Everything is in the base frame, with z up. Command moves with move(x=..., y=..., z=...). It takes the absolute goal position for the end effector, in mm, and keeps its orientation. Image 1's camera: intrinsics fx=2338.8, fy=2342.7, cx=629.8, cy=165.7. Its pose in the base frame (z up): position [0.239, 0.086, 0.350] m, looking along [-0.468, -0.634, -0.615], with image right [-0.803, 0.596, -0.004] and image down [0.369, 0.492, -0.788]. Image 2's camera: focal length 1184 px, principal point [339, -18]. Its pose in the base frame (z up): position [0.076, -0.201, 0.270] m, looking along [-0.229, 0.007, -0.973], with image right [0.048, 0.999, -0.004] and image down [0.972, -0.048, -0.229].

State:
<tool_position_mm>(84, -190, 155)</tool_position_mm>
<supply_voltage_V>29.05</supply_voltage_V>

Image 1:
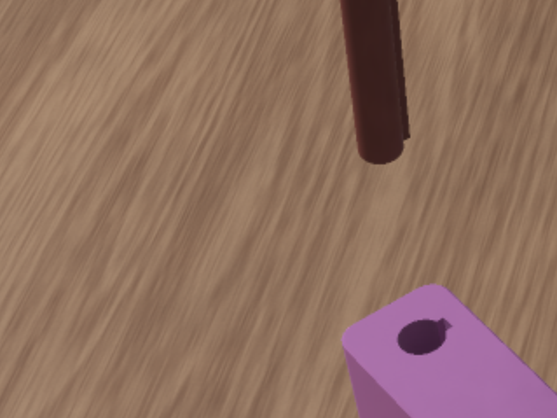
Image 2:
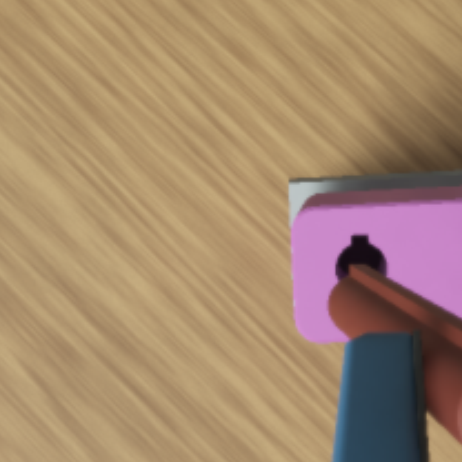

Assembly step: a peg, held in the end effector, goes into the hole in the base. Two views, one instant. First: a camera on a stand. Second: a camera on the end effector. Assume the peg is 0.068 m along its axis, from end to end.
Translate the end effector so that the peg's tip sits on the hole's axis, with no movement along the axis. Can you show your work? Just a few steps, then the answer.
Now at (84, -190, 155)
Move by (0, 2, 0)
x: 84 + 0 = 84
y: -190 + 2 = -188
z: 155 + 0 = 155
Answer: move(x=84, y=-188, z=155)

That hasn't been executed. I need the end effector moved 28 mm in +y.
move(x=84, y=-162, z=155)
